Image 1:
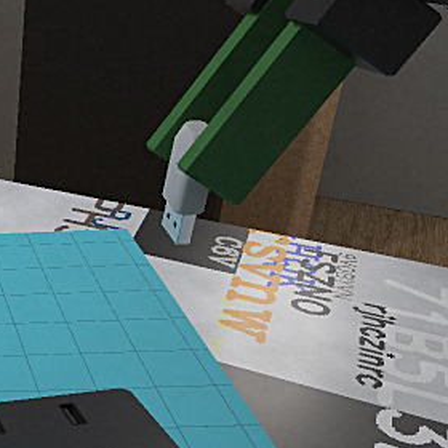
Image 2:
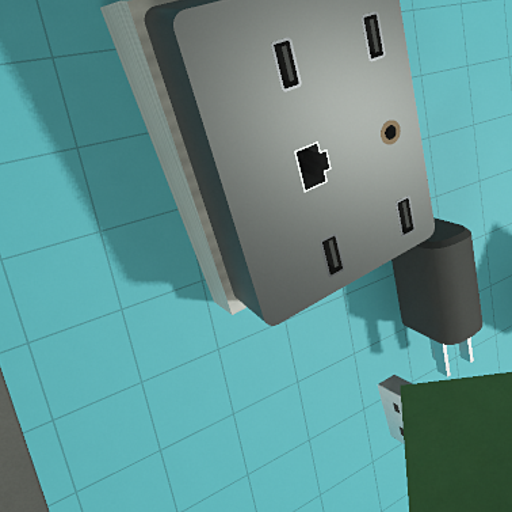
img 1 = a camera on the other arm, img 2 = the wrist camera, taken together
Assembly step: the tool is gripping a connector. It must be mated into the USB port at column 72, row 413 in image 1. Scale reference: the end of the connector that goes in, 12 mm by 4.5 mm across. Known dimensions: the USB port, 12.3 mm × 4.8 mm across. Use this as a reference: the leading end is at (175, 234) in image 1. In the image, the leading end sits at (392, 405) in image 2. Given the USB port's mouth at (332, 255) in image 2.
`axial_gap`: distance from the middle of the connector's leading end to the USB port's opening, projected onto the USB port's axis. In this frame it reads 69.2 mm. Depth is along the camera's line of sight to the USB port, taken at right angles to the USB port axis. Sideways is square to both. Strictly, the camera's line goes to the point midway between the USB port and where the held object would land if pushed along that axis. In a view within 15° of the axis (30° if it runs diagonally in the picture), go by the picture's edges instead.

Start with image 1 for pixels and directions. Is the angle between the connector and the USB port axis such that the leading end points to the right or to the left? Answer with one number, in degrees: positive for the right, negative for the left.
-6
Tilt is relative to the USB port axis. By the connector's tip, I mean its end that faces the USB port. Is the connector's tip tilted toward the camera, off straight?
No.
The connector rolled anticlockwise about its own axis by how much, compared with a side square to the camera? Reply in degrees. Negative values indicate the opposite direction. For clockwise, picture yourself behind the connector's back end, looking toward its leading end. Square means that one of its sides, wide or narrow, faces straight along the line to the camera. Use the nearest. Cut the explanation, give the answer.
29
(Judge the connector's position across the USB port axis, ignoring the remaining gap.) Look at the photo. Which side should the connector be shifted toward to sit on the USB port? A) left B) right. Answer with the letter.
A
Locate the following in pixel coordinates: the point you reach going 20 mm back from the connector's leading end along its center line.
(187, 182)
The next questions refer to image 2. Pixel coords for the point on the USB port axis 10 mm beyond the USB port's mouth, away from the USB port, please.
(350, 266)
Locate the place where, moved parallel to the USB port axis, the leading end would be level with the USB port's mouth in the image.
(241, 284)
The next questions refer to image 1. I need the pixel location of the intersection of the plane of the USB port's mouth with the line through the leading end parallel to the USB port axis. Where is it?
(160, 413)
